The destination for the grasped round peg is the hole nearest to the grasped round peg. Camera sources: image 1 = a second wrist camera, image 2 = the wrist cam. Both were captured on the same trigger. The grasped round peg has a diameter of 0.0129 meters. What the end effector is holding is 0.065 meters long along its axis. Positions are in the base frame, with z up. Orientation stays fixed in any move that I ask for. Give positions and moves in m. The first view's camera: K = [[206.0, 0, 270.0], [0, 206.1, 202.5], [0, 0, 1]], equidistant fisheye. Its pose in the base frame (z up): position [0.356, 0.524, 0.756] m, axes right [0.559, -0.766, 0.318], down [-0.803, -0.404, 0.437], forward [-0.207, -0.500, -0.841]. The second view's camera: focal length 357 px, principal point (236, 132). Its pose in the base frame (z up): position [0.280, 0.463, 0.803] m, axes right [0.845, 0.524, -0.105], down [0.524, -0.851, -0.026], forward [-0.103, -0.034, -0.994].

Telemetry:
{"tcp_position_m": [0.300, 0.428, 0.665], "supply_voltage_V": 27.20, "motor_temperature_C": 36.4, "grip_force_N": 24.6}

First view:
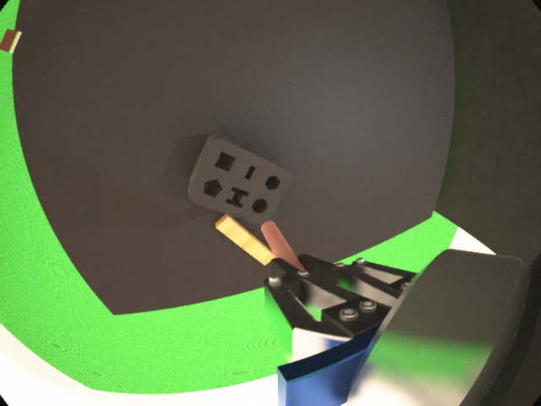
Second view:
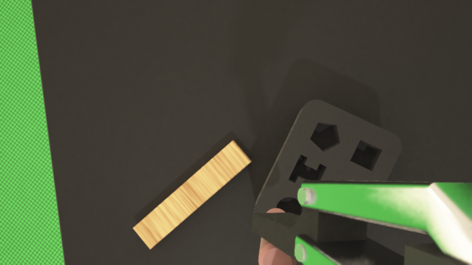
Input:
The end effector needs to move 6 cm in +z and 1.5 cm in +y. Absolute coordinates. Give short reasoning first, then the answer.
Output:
Now at [0.300, 0.428, 0.665]
Move by [0.000, 0.015, 0.060]
x: 0.300 + 0.000 = 0.300
y: 0.428 + 0.015 = 0.443
z: 0.665 + 0.060 = 0.725
So: [0.300, 0.443, 0.725]
